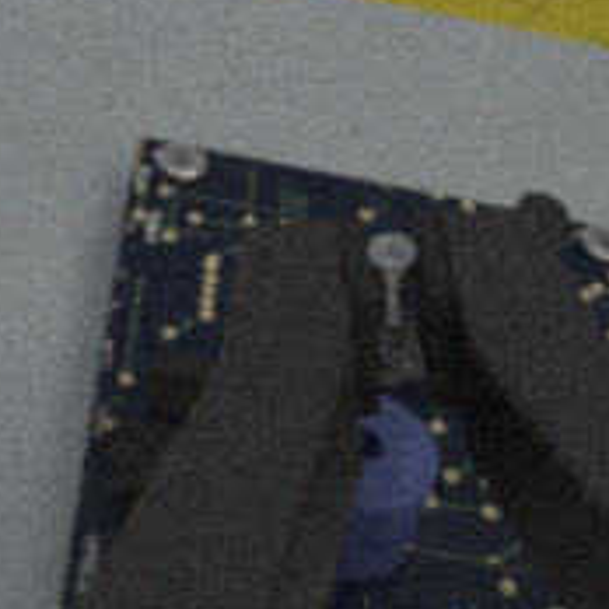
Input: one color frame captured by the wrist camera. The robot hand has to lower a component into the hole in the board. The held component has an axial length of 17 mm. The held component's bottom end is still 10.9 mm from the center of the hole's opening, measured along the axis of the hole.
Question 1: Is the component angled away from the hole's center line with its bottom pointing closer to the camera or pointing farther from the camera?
Farther

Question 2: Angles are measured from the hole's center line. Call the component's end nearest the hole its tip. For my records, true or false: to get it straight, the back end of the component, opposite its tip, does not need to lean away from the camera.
False

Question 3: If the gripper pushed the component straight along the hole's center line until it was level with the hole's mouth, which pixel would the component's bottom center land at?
(364, 449)

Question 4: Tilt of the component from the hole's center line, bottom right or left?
Right

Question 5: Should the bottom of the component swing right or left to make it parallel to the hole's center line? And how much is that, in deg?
Left, 12.9°

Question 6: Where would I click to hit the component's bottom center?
(392, 372)

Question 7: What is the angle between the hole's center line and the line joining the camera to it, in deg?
44.0°

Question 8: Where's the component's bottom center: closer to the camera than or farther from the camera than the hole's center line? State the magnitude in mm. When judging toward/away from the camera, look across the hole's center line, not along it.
Closer, 0.7 mm

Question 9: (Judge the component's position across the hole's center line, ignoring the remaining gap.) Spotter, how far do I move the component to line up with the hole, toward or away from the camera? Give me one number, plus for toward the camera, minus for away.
-0.7 mm

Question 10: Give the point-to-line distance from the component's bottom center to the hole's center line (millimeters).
0.8 mm
